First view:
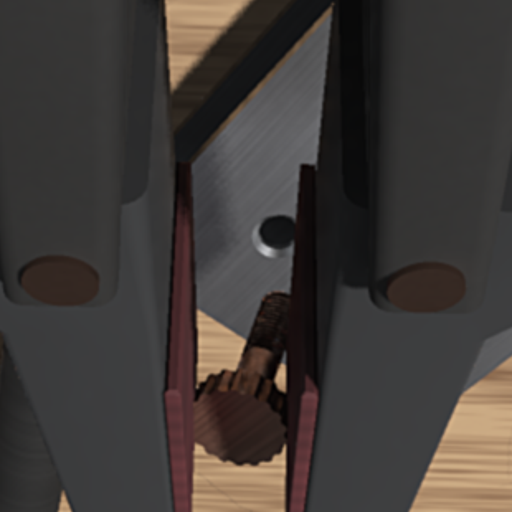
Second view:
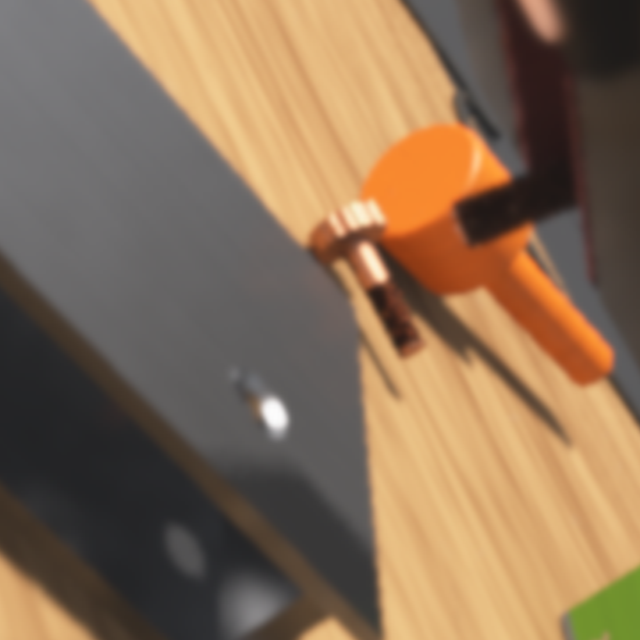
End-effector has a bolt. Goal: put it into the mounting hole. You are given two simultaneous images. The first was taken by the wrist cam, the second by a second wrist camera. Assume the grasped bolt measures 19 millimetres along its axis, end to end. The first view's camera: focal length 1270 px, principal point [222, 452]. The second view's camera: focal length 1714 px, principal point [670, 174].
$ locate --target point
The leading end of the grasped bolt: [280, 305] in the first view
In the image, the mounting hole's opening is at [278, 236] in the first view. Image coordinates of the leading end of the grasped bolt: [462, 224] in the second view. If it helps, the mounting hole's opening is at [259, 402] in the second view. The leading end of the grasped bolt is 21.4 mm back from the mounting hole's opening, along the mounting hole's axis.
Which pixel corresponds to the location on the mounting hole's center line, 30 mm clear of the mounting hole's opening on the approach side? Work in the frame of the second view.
[593, 184]
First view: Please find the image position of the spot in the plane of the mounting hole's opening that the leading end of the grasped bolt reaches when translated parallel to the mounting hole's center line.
[278, 187]
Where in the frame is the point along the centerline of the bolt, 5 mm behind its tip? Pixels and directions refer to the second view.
[527, 199]
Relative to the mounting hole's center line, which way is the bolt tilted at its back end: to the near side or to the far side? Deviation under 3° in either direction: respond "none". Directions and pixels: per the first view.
none
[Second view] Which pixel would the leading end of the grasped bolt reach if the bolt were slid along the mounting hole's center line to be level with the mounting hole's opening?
[214, 387]
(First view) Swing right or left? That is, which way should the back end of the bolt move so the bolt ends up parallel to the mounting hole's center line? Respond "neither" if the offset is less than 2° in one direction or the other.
Right
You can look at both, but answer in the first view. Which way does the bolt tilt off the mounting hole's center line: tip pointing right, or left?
Right
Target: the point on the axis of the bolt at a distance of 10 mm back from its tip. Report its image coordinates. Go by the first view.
[258, 367]
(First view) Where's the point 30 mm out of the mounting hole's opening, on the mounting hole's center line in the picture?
[280, 411]
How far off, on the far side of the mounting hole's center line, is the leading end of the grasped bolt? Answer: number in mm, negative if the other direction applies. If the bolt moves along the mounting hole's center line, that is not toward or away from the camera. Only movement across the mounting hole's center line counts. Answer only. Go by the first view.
-6.8
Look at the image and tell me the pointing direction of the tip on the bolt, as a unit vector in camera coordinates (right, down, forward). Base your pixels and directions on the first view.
[0.25, -0.68, 0.69]
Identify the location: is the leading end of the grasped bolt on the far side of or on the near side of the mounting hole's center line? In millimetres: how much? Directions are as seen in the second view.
Near side, 6.2 mm
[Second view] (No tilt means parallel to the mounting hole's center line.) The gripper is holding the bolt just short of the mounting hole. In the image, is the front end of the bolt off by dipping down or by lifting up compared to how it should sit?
up
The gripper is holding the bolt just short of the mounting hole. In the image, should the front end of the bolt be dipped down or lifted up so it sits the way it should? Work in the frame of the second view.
down
